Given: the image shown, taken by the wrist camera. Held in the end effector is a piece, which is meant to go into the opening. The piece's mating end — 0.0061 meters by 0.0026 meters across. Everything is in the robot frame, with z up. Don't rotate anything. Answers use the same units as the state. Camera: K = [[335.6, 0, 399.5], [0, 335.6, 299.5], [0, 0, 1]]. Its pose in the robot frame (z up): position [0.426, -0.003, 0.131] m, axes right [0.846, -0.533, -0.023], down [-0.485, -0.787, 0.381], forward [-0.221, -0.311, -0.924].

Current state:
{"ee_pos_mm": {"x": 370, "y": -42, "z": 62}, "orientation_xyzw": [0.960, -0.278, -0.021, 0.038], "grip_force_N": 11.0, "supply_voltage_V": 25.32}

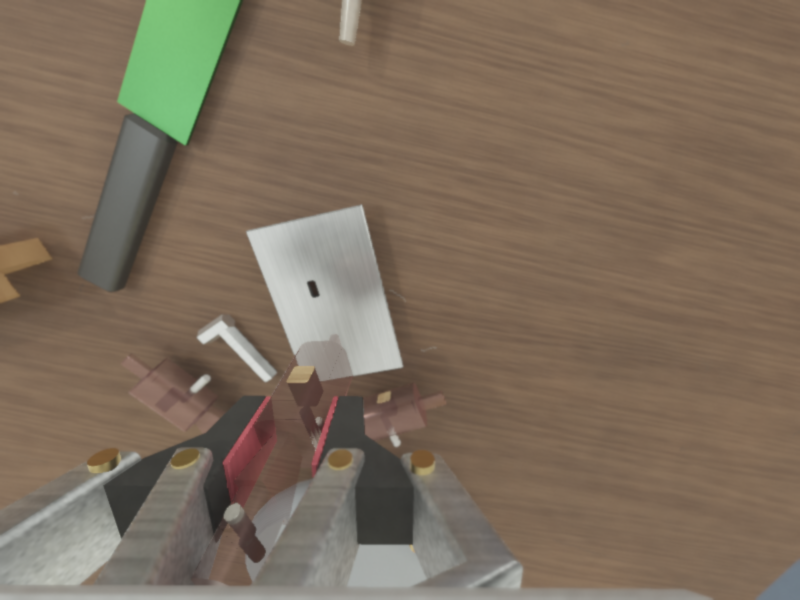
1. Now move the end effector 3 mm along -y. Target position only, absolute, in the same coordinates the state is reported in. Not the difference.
{"x": 370, "y": -45, "z": 62}
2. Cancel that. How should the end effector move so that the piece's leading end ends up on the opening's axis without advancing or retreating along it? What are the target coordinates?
{"x": 363, "y": -27, "z": 62}
